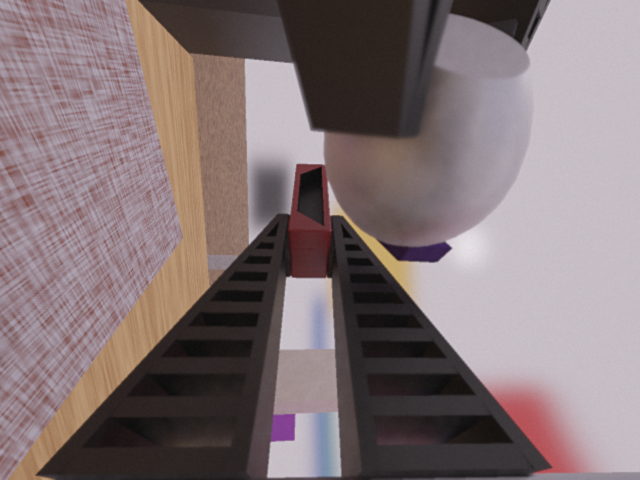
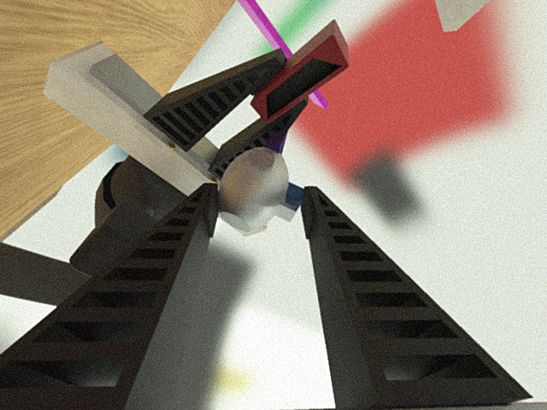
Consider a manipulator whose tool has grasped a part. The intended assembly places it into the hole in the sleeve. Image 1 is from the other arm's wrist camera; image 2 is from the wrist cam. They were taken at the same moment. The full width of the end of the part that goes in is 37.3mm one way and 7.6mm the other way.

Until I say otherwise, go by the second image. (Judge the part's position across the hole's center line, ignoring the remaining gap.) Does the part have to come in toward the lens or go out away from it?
in
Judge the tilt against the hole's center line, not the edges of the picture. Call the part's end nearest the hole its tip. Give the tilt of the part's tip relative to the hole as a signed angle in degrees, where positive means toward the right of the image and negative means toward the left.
+10°
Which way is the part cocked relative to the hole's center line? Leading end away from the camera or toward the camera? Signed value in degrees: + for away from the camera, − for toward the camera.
-14
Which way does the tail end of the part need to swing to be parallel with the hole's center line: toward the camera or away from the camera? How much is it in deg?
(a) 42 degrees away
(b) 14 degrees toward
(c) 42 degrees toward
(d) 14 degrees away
b
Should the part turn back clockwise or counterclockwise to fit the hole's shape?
clockwise
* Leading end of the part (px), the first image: (376, 225)
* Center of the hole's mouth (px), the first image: (310, 191)
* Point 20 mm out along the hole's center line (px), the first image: (312, 137)
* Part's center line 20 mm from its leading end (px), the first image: (398, 176)
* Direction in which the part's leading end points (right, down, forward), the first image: [-0.05, 0.49, 0.87]
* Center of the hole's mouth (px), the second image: (294, 87)
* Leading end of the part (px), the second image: (276, 150)
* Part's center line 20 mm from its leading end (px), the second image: (260, 178)
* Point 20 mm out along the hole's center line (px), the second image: (286, 110)
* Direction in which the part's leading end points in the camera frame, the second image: [0.41, -0.82, 0.40]
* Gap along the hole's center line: 5.0 mm
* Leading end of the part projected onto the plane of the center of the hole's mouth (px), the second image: (278, 144)
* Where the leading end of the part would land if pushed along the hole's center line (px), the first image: (373, 237)
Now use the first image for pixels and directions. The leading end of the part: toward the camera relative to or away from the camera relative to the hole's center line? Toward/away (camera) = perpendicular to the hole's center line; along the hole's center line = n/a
Toward
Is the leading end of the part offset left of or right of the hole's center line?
Right
